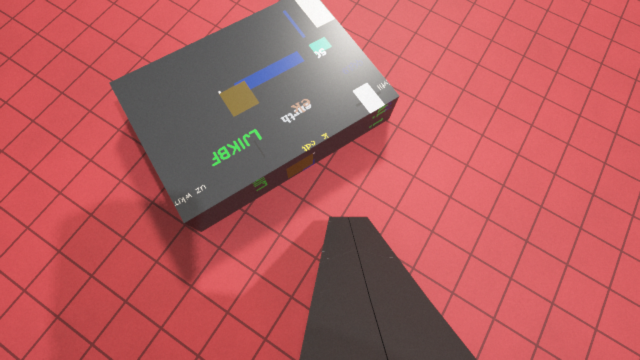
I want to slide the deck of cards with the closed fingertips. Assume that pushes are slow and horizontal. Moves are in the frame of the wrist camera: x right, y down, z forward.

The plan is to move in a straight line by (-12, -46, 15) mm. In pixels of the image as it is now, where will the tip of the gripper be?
(313, 105)

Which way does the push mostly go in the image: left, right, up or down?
up

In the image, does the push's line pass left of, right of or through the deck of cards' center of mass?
Right of it

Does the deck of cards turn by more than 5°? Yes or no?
Yes

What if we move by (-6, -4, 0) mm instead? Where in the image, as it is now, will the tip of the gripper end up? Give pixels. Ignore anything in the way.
(329, 219)
